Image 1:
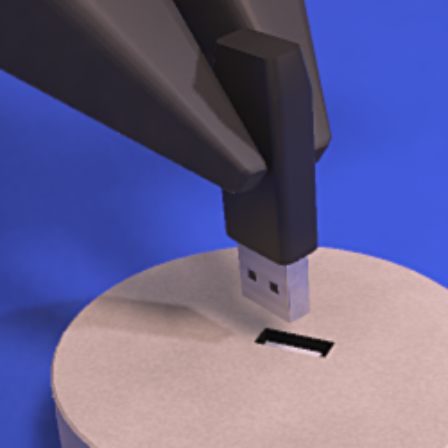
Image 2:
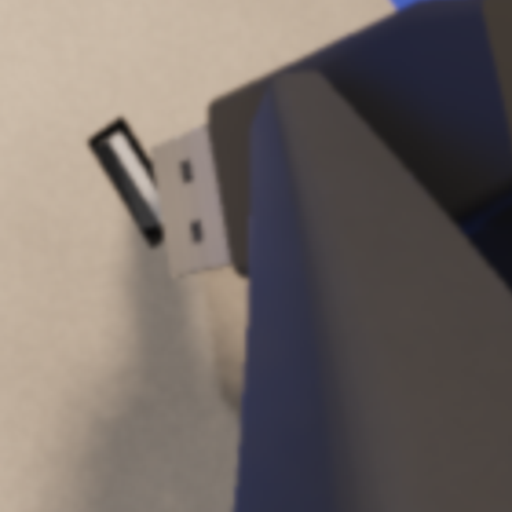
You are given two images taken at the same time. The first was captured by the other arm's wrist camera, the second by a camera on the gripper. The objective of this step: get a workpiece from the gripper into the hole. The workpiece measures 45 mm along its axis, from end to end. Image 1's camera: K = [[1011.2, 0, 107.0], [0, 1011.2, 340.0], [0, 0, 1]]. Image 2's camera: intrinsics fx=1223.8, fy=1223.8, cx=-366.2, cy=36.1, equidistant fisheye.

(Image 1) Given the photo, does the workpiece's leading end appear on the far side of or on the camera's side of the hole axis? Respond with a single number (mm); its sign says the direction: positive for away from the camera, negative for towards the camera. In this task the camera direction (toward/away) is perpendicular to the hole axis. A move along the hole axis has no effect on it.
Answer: 2.1
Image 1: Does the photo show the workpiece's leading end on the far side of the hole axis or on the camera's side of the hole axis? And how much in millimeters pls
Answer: 2.1 mm to the far side
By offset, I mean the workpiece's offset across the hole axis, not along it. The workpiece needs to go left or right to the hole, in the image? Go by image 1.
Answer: Right
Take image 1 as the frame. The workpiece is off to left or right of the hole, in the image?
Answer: Left
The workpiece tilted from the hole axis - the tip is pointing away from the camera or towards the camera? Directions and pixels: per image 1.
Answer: away
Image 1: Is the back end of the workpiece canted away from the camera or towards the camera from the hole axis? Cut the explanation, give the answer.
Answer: towards
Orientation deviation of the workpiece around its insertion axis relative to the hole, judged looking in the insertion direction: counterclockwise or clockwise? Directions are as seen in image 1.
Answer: clockwise
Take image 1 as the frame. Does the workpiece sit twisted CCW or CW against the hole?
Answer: It sits twisted 25.4° CW.
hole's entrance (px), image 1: (294, 342)
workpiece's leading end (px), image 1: (275, 304)
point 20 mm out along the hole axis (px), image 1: (293, 235)
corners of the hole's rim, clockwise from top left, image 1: (265, 327), (335, 342), (324, 358), (253, 342)
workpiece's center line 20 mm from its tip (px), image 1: (268, 197)
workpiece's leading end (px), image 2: (179, 209)
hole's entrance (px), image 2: (137, 182)
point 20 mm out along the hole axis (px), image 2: (239, 145)
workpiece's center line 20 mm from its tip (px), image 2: (308, 166)
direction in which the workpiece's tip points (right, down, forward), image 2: [-0.11, 0.28, 0.95]
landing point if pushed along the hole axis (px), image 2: (150, 217)
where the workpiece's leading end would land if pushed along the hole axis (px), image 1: (276, 335)
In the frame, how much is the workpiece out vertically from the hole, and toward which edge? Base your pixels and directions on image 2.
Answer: 3.6 mm, toward the bottom edge
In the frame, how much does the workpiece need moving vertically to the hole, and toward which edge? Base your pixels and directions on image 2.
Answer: 3.6 mm, toward the top edge
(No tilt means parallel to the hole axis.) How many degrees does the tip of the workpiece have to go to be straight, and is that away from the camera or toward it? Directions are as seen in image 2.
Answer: 4.2°, away from the camera
